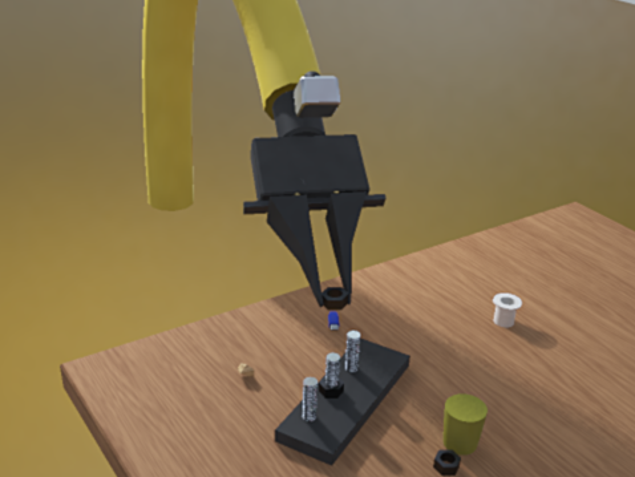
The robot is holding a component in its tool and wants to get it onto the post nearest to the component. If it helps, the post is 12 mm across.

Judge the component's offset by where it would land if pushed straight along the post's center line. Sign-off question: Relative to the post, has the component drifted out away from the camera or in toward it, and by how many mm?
In toward the camera, 8 mm
